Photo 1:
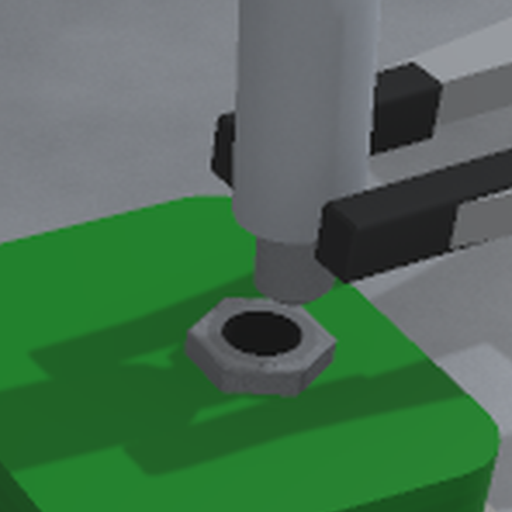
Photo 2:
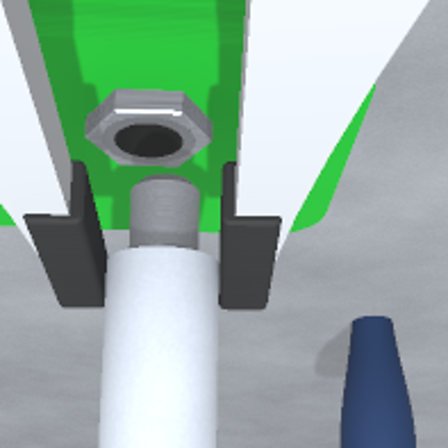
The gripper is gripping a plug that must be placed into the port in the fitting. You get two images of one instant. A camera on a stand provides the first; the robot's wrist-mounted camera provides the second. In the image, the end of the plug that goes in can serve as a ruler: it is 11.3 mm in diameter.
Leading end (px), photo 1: (293, 289)
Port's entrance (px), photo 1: (262, 333)
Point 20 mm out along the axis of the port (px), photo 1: (280, 214)
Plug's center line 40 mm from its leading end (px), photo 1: (307, 38)
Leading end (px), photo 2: (165, 182)
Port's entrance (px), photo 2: (148, 141)
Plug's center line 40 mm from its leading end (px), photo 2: (158, 423)
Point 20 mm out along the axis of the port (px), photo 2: (145, 248)
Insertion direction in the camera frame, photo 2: [0.01, -0.94, 0.34]
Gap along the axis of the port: 9 mm
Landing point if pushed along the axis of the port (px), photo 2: (167, 135)
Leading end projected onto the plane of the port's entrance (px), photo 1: (285, 341)
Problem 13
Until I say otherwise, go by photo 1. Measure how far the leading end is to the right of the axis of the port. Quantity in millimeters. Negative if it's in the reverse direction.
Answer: 4
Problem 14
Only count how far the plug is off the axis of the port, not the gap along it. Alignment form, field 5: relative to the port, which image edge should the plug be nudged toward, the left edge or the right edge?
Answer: Left edge
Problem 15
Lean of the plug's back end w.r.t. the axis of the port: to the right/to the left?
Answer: Left
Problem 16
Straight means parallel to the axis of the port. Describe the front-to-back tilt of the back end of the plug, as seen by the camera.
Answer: Leaning toward the camera
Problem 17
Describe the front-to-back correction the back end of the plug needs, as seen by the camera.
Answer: Leaning away from the camera
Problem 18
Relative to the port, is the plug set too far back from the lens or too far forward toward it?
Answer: Too far forward toward the lens, 1 mm.
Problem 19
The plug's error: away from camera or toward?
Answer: Toward the camera.
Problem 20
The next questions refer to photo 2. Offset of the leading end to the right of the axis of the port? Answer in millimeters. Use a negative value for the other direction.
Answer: 3
